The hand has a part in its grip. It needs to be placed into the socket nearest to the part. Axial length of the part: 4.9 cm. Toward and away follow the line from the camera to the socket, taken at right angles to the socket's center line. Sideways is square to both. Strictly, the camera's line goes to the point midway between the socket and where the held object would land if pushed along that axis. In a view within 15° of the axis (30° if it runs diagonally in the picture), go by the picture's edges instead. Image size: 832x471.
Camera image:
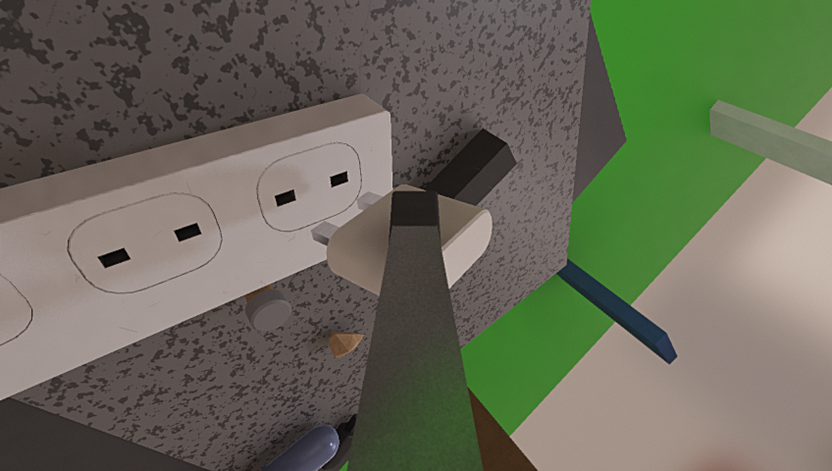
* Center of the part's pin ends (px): (341, 214)

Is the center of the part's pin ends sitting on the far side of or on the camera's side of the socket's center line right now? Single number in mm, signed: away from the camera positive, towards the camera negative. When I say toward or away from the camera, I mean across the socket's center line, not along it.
0.9
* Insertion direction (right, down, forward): [-0.56, -0.56, 0.61]

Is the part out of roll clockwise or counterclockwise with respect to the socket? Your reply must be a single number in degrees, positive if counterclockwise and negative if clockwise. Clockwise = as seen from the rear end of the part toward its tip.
0.6
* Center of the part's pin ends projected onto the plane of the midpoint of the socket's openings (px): (317, 187)
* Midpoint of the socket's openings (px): (313, 188)
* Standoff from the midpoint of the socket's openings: 19.5 mm
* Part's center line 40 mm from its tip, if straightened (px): (403, 284)
